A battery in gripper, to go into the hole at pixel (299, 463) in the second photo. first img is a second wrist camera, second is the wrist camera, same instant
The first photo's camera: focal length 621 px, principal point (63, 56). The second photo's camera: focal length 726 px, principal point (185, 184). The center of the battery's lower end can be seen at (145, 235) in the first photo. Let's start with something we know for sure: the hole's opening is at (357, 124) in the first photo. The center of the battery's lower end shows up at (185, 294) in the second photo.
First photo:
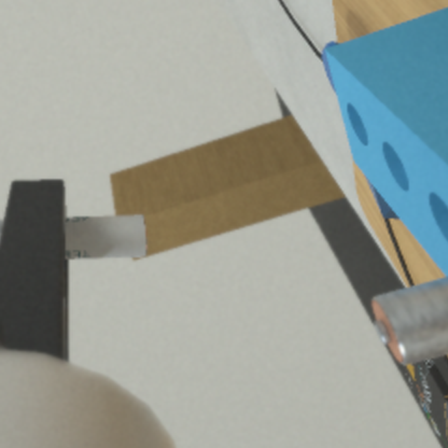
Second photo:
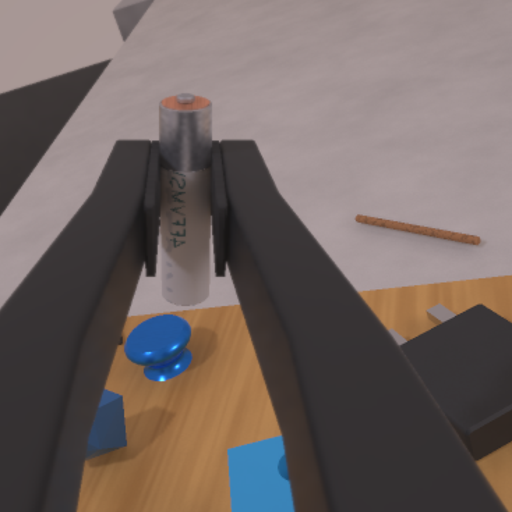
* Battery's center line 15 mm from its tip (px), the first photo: (87, 237)
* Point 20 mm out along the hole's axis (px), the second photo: (277, 404)
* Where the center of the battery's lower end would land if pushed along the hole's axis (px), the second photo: (260, 484)
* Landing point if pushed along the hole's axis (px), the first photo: (371, 165)
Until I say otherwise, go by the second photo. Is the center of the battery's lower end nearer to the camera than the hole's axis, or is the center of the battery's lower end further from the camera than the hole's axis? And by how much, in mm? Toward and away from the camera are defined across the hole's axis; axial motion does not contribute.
Nearer, 1.6 mm
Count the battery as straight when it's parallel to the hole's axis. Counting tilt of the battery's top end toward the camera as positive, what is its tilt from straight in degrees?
3°
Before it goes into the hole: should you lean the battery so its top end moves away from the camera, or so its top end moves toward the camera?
away
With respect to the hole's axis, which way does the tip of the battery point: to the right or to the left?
Left
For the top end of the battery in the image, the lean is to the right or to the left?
right
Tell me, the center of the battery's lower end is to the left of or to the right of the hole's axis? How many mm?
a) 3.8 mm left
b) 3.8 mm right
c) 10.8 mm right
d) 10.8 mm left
d
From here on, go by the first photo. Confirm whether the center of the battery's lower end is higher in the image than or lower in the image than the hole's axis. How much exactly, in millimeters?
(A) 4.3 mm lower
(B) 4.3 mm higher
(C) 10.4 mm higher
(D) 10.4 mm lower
D
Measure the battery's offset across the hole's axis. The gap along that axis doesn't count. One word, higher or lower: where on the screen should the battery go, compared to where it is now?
higher
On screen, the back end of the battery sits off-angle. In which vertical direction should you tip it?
Down
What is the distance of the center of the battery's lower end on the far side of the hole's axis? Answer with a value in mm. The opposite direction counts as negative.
3.4
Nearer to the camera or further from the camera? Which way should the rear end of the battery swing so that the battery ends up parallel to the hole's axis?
Further
